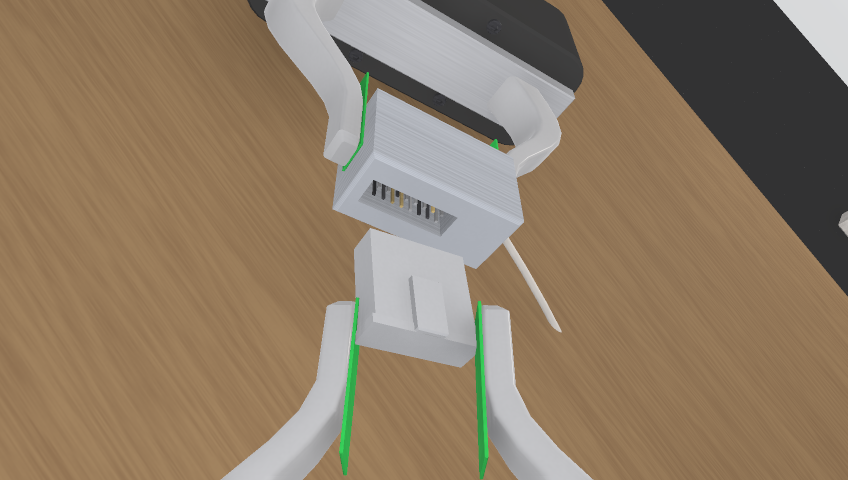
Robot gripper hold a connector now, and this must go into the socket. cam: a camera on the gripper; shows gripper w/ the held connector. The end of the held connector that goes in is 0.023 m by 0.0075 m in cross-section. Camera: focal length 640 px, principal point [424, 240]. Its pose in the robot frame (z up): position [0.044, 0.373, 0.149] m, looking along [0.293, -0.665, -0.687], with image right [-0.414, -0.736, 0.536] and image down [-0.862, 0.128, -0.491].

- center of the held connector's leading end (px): [409, 252]
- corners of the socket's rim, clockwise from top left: [373, 179], [457, 217], [440, 236], [357, 201]
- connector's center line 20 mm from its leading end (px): [418, 329]
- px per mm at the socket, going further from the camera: 3.0
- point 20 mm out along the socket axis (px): [408, 272]
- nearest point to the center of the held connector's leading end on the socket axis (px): [408, 262]
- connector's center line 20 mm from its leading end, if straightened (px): [409, 327]

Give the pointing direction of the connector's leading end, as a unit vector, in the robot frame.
[0.88, -0.46, -0.13]

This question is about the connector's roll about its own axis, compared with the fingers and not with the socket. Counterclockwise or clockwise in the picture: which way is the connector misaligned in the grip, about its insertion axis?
clockwise

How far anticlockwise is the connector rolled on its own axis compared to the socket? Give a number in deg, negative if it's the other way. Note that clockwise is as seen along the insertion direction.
1.1

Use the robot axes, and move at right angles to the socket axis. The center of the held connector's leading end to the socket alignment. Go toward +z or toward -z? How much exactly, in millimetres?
-z, 2.9 mm

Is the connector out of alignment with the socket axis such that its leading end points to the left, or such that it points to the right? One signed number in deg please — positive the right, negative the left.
-5.1

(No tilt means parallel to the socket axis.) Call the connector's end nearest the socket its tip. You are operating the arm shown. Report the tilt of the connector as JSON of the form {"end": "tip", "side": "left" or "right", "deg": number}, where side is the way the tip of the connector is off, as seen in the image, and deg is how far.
{"end": "tip", "side": "left", "deg": 5.1}

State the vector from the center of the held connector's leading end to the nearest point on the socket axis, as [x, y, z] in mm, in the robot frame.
[-1.1, -1.1, -2.9]

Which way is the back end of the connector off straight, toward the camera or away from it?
Away from the camera, by 2.8°.

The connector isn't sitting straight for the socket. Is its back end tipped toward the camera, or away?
Away

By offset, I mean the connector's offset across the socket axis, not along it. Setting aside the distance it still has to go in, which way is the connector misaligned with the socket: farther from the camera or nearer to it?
Nearer

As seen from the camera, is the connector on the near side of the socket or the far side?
near

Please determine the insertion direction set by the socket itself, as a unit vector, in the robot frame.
[0.83, -0.54, -0.13]
